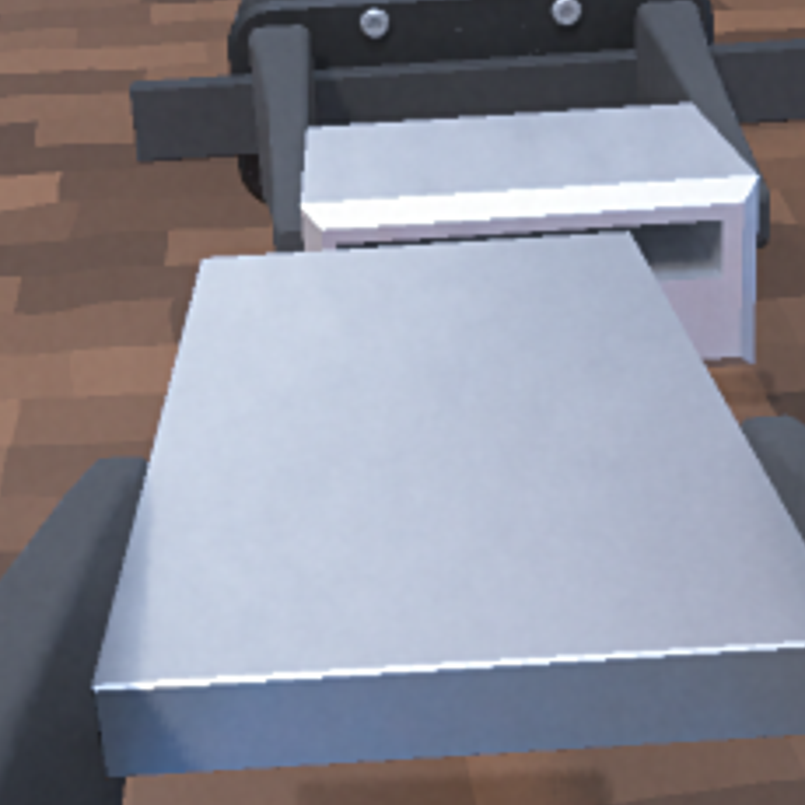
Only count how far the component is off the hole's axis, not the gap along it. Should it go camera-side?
No.
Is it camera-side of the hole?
Yes.
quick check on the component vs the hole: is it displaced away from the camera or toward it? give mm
toward the camera, 8.9 mm
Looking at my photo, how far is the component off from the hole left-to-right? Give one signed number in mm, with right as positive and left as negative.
-13.2 mm
